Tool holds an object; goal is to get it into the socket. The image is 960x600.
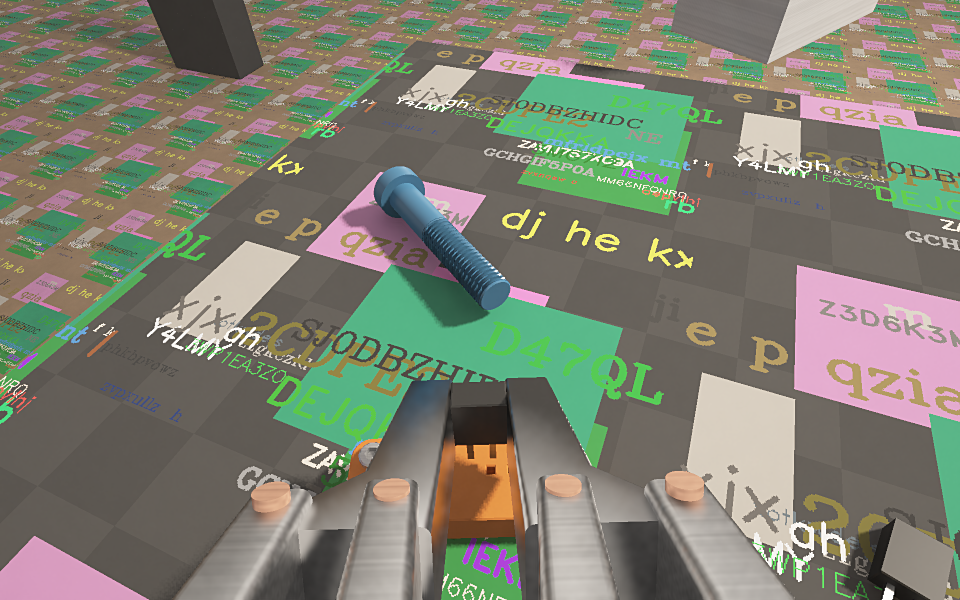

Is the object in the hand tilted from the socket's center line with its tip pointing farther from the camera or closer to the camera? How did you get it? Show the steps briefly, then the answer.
Tip at (482, 455)
20 mm back along its center line: (479, 405)
If it were straight, that would be at (479, 409)
The difference has a component of 3.9 px farther from the camera
At about 4.2 px/mm, that's 3.9 / 4.2 = 0.9 mm
Its back end leans asin(0.9 / 20) = 3° that way, so its tip points closer to the camera
Answer: Closer
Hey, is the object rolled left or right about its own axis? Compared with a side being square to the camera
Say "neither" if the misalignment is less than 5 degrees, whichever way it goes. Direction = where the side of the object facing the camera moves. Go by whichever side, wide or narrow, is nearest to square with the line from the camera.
neither
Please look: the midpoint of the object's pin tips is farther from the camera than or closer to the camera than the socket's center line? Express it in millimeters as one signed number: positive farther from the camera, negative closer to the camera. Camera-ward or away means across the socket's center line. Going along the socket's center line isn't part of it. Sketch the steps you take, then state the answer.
Tip at (482, 455), socket at (501, 469)
Gap along the axis ≈ 4.1 mm
Pushed straight in, it lands at (482, 464)
Its miss has a component of 5.6 px farther from the camera
Scale that way ≈ 3.97 px/mm
Offset = 5.6 / 3.97 = 1.4 mm
Answer: 1.4
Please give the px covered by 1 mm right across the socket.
4.3
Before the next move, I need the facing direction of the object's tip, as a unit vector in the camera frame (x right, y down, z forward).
[0.03, 0.72, 0.69]
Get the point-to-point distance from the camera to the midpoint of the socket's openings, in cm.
13.3 cm
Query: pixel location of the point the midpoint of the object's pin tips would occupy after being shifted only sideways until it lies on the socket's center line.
(501, 461)
